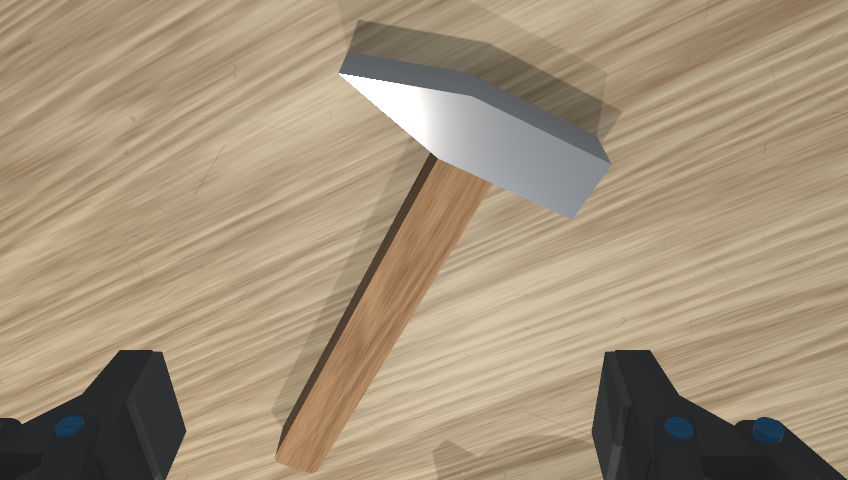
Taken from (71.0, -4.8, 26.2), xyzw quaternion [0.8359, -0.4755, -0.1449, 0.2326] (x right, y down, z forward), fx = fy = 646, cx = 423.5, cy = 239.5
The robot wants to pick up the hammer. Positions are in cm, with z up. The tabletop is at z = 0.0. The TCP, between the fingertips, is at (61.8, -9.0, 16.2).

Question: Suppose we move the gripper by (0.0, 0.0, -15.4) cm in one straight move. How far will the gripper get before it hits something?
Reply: About 13.4 cm

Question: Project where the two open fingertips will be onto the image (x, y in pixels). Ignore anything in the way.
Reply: (303, 124) and (520, 122)

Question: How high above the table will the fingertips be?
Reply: 0.8 cm

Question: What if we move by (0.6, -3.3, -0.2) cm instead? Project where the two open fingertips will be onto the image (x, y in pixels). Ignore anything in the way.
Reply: (330, 423) and (732, 424)

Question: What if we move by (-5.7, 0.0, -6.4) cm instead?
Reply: (185, 359) and (450, 359)

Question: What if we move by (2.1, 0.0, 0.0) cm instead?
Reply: (210, 327) and (664, 326)
